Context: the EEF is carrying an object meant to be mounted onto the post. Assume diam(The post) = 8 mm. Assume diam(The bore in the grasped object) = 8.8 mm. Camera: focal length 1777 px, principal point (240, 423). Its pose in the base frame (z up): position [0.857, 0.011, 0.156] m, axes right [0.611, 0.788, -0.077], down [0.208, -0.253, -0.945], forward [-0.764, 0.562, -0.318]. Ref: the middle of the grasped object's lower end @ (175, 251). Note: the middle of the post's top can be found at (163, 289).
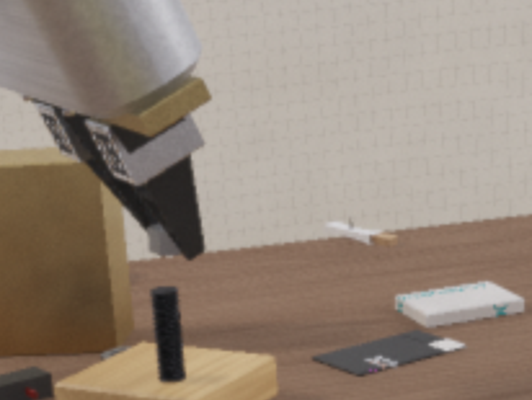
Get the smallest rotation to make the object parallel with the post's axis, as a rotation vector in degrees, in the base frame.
[2, -1, 0]

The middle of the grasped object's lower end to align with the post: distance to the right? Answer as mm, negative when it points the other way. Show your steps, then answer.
Leading end at (175, 251), post at (163, 289)
Gap along the axis ≈ 10.0 mm
Pushed straight on, it lands at (179, 286)
Its miss has a component of 15.3 px to the right
Scale that way ≈ 3.67 px/mm
Offset = 15.3 / 3.67 = 4.2 mm
So: -4.2

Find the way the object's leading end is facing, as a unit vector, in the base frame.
[-0.01, -0.04, -1.00]

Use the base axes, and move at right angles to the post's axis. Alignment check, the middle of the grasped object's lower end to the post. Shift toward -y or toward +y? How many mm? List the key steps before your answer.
Move to the right ≈ -4.2 mm, along [0.57, 0.82, 0.00]
Move further from the camera ≈ -1.4 mm, along [-0.82, 0.57, 0.00]
y: -4.2 × 0.82 + -1.4 × 0.57 = -4.2 mm
So: 4.2 mm -y

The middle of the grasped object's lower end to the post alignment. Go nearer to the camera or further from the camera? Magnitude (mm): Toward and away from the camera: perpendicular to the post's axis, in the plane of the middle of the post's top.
Can't tell exactly from this view: somewhere between 12.0 mm nearer and 0.0 mm. A closer look or another angle would help.

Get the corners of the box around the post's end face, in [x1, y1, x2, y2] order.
[149, 285, 178, 293]

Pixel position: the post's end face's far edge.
(163, 285)

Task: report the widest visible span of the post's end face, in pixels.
28

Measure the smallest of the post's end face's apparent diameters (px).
7

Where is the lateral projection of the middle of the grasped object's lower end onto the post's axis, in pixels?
(160, 253)
